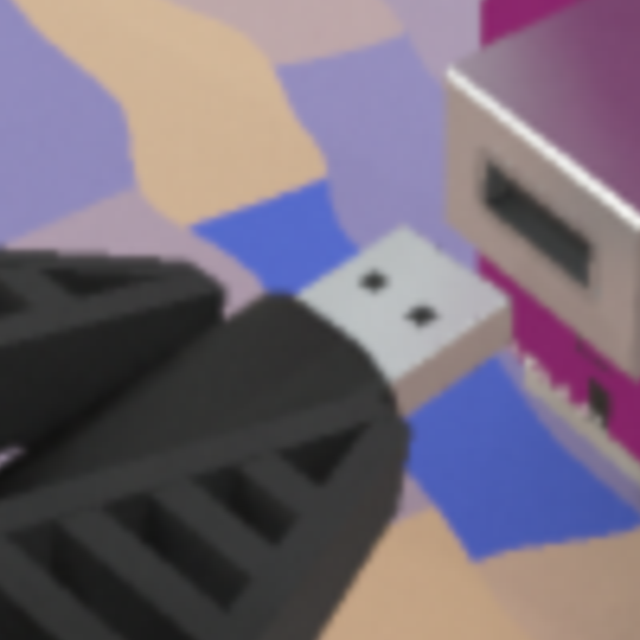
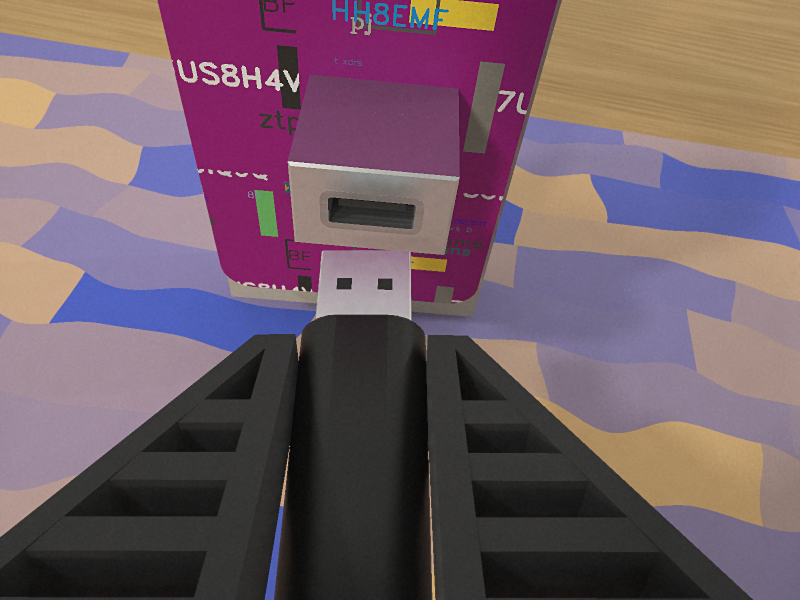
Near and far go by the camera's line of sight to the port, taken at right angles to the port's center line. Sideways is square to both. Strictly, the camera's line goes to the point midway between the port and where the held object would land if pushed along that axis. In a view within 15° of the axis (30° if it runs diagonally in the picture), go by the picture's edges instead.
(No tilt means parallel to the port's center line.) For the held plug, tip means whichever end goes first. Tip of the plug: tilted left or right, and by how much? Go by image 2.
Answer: Left by 3°

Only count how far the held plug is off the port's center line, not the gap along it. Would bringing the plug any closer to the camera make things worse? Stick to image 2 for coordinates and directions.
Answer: No

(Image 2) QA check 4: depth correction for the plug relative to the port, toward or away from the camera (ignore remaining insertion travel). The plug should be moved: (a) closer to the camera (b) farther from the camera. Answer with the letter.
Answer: a

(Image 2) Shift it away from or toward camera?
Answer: Toward

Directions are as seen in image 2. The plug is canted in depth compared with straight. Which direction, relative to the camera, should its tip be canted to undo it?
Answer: Away from the camera

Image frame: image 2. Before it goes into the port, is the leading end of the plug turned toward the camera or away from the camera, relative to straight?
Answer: toward

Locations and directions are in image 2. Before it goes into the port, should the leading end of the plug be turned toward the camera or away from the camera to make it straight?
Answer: away

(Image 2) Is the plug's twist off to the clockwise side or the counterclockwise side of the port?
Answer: counterclockwise

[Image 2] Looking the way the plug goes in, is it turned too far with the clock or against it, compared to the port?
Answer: Against it

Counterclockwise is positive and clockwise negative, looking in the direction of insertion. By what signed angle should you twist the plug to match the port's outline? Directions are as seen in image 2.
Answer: -4°
